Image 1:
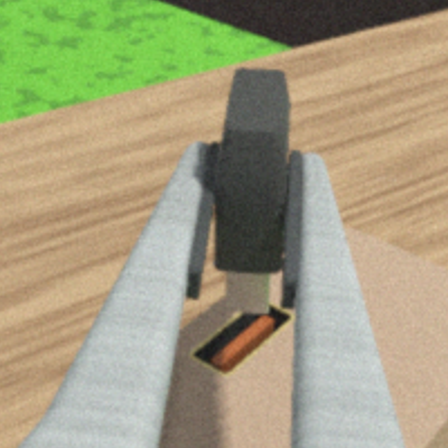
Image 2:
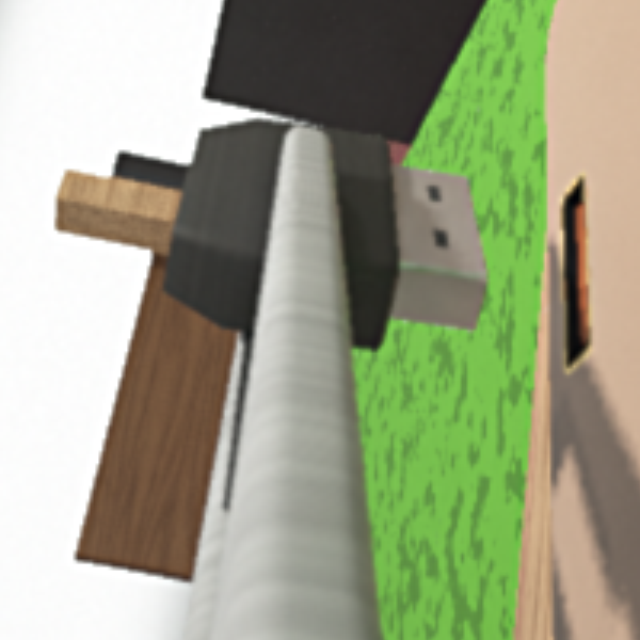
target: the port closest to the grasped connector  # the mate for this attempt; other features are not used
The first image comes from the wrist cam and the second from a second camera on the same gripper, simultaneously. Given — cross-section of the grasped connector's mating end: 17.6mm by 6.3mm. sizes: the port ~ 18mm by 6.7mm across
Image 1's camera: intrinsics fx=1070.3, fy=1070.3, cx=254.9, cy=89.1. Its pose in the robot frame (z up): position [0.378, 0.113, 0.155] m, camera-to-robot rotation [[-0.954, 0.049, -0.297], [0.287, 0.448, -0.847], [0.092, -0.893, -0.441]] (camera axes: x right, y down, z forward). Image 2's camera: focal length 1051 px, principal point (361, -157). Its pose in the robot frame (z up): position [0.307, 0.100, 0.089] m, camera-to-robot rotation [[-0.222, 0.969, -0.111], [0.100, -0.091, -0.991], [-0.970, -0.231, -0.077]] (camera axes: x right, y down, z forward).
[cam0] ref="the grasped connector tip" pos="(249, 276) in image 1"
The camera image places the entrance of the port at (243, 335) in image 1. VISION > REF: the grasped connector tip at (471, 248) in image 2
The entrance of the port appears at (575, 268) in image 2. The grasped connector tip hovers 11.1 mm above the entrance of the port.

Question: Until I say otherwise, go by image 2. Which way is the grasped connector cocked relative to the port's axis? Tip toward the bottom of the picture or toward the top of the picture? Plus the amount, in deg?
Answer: 3 degrees up
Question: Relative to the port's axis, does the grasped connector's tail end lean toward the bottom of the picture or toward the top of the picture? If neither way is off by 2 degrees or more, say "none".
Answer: Down
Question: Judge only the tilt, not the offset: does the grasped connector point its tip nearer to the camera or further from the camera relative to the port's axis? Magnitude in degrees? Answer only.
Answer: 2 degrees nearer
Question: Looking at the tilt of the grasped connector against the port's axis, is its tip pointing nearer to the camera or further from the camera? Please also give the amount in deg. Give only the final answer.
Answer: 2 degrees nearer
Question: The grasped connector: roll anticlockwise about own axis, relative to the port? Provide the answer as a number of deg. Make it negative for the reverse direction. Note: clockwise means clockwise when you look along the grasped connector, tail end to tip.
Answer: 32
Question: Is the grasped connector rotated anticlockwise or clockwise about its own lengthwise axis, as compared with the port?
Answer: Anticlockwise
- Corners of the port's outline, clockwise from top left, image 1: (190, 355), (259, 299), (293, 316), (226, 375)
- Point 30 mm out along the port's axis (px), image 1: (262, 166)
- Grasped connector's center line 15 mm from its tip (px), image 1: (253, 190)
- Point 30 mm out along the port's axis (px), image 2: (290, 209)
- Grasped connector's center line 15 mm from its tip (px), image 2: (326, 225)
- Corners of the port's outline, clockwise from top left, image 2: (584, 173), (591, 349), (566, 371), (562, 200)
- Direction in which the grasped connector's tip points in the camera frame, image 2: [0.98, 0.18, 0.07]
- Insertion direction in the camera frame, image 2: [0.97, 0.23, 0.08]
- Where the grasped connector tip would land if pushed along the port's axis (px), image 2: (575, 270)
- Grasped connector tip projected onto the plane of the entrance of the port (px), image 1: (243, 335)
